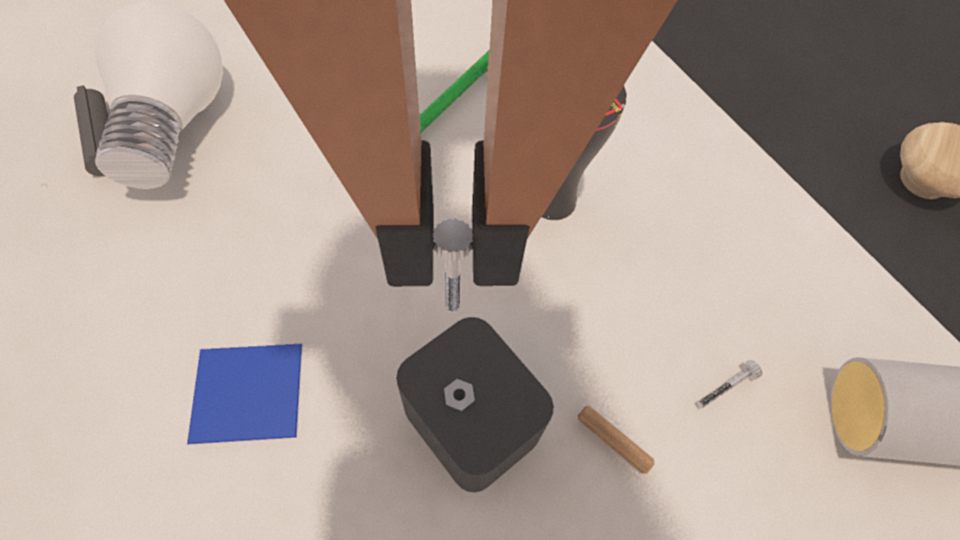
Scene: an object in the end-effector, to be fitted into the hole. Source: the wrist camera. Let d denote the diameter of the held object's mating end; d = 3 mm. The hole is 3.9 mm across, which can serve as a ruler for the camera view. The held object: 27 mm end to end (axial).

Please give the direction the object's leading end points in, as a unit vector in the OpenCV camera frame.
[-0.04, 0.51, 0.86]
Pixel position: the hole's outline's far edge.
[459, 388]
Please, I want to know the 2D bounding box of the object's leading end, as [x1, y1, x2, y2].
[445, 299, 459, 312]
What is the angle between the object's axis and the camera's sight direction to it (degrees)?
27°
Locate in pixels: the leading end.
[452, 306]
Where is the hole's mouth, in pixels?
[459, 394]
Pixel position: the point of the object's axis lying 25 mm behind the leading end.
[452, 240]
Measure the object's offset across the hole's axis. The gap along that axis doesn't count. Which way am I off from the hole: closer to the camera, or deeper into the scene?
Deeper into the scene.
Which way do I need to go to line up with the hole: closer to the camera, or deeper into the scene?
Closer to the camera.
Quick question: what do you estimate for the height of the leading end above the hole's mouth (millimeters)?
63.6 mm
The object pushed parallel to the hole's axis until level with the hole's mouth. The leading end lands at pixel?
[453, 391]
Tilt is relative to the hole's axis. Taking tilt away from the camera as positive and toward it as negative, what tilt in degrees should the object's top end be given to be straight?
-4°
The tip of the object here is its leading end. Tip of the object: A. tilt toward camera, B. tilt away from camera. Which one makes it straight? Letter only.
B
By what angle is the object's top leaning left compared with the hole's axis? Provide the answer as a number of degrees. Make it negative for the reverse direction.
0
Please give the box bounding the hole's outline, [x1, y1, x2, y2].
[452, 388, 465, 400]
